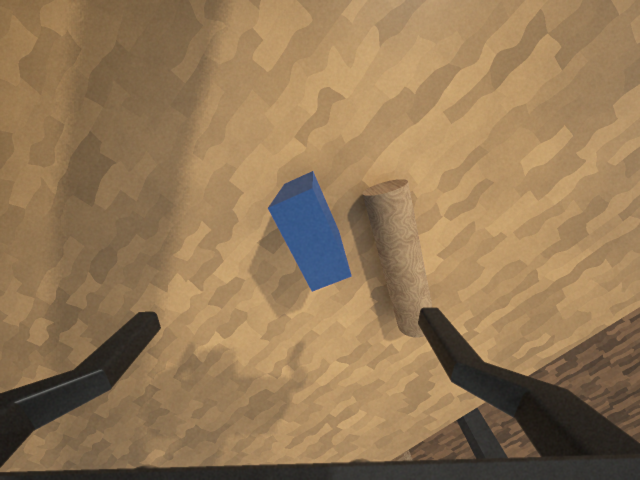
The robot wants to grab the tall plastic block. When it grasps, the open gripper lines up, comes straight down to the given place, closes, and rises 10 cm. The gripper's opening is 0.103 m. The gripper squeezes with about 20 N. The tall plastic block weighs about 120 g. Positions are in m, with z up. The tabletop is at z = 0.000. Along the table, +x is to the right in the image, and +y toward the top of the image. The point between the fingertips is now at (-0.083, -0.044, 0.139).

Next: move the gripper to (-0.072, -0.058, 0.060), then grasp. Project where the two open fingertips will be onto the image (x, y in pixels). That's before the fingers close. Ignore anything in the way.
(244, 261) and (388, 259)

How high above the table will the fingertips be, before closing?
0.060 m

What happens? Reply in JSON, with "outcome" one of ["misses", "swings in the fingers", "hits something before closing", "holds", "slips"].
{"outcome": "holds"}

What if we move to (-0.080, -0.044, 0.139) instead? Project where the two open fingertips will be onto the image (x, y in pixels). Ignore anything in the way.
(165, 320) and (425, 316)

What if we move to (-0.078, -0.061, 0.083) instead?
(224, 281) and (387, 279)

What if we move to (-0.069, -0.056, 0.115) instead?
(219, 307) and (423, 304)

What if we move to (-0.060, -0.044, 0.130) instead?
(223, 305) and (461, 302)

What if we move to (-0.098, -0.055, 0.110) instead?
(166, 299) and (364, 296)

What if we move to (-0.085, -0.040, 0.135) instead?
(156, 305) and (411, 302)

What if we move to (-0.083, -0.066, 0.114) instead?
(196, 322) and (394, 319)

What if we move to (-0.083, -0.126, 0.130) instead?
(204, 429) and (390, 424)
